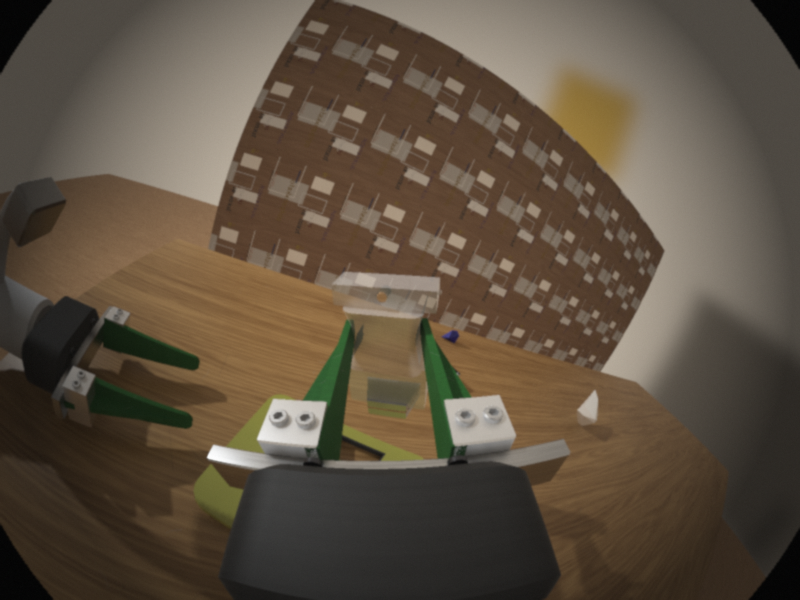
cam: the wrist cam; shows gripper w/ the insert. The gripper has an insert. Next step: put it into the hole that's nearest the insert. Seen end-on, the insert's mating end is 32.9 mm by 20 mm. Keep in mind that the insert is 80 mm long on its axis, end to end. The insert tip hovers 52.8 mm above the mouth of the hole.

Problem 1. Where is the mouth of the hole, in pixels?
(359, 454)
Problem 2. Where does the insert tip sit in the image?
(390, 404)
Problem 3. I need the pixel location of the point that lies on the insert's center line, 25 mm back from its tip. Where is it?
(389, 374)
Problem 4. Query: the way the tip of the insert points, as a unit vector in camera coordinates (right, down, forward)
[0.00, 0.90, 0.43]
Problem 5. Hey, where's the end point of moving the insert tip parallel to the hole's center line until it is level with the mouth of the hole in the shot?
(362, 454)
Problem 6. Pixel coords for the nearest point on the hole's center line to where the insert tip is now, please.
(387, 405)
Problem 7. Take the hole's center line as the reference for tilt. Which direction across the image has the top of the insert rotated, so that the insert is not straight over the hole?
Left
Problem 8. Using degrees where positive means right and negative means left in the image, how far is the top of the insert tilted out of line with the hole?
-21°
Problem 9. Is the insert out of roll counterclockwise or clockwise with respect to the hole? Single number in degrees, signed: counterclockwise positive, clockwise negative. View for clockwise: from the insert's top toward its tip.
-1
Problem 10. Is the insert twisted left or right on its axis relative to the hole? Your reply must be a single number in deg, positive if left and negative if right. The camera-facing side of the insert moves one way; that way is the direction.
1
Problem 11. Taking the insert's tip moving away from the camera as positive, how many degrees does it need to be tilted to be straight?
-14°
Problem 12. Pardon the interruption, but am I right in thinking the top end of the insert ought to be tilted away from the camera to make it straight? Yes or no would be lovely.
Yes
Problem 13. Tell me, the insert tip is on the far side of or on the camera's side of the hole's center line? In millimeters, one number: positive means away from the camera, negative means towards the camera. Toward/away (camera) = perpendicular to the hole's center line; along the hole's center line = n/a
1.6
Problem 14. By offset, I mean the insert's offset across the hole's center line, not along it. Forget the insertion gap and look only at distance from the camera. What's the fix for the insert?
Move it toward the camera.
